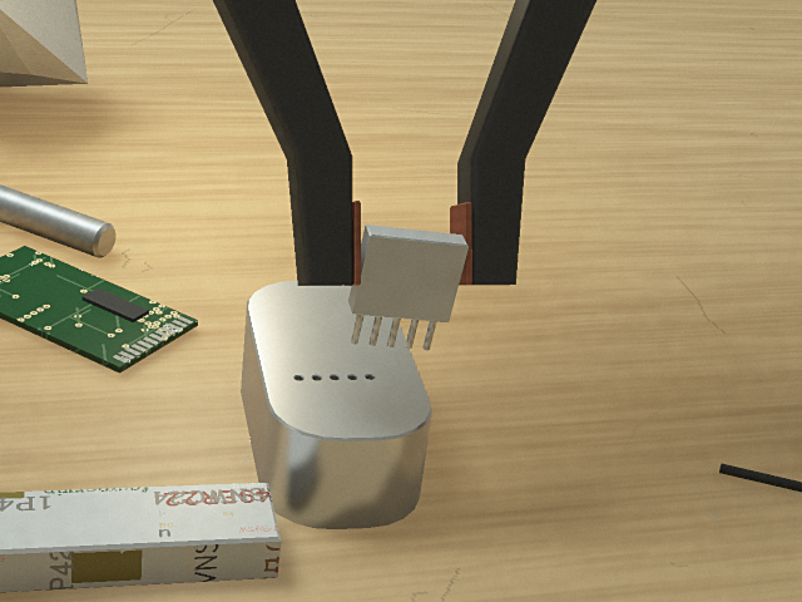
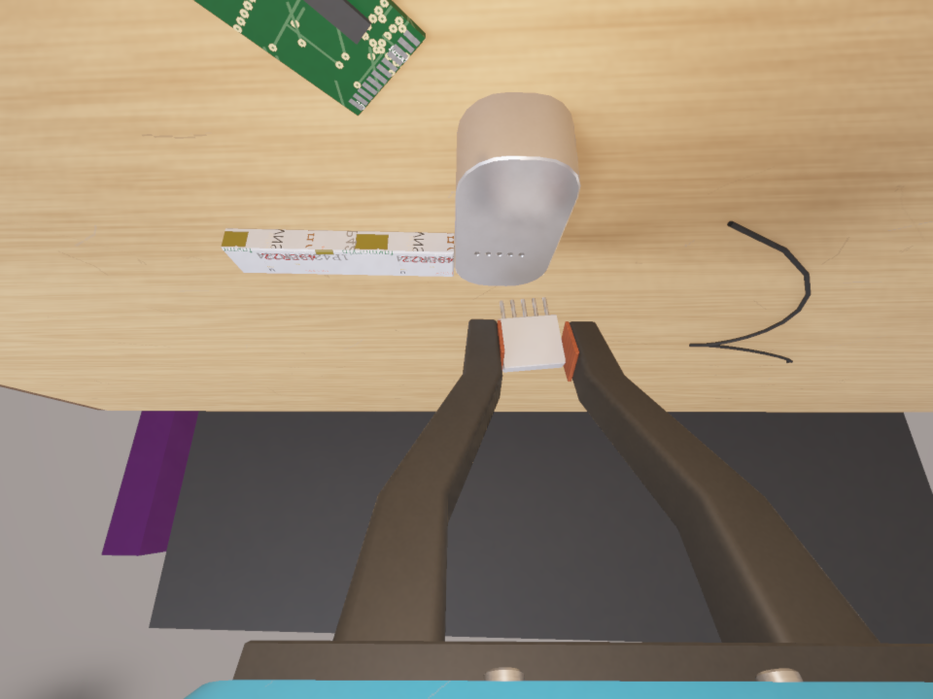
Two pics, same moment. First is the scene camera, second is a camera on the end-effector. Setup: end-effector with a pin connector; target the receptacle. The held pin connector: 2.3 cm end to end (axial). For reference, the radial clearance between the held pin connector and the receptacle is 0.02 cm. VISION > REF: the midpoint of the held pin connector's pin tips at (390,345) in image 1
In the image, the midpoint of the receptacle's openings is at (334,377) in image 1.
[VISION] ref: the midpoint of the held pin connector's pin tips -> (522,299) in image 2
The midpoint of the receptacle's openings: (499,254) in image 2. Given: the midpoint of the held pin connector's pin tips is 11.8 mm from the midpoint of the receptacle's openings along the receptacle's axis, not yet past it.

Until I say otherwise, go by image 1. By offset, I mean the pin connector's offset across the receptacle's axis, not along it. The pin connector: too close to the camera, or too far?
Too close
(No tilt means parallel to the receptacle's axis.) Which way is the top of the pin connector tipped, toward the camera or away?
away
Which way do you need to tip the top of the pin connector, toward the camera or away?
toward
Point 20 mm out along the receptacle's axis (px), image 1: (344,287)
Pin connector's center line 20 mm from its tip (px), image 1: (413,250)
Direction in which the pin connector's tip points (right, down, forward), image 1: [-0.21, 0.87, 0.45]
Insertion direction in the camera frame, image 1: [-0.11, 0.87, 0.48]
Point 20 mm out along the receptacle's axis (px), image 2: (500,311)
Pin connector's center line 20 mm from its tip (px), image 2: (532,357)
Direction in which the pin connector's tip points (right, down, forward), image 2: [-0.10, -0.93, 0.35]
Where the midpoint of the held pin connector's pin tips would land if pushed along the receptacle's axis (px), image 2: (521,267)
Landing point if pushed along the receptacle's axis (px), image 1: (383,398)
